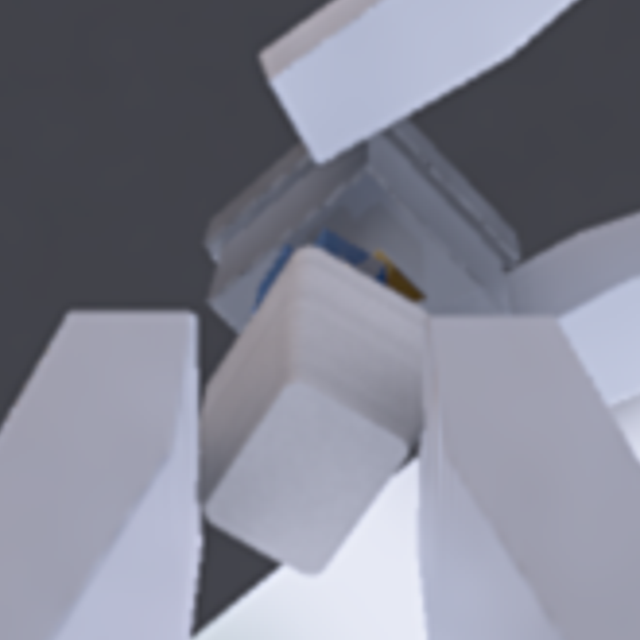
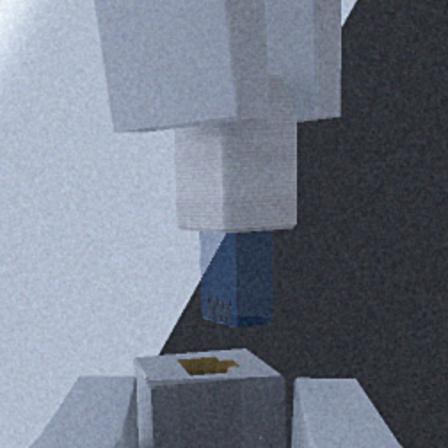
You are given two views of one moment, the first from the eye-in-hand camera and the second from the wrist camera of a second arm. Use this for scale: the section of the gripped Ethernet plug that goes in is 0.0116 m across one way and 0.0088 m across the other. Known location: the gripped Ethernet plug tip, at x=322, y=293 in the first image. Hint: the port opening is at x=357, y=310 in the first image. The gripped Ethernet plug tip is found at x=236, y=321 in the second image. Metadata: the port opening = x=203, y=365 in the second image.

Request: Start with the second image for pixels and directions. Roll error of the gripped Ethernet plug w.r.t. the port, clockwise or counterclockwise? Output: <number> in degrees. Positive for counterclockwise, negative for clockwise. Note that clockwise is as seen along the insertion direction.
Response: +16
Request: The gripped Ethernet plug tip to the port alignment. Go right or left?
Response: Left
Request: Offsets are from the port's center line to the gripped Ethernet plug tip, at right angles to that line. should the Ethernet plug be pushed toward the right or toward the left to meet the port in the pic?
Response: toward the left
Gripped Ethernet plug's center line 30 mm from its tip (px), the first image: x=308, y=435
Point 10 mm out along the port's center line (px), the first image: x=355, y=351
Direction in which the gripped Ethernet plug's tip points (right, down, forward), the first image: [0.14, -0.34, 0.93]
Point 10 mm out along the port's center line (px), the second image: x=201, y=306
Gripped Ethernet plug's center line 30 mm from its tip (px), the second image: x=232, y=131
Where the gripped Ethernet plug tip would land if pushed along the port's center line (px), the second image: x=237, y=364
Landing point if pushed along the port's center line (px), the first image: x=325, y=265
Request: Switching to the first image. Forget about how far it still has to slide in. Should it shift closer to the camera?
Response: No
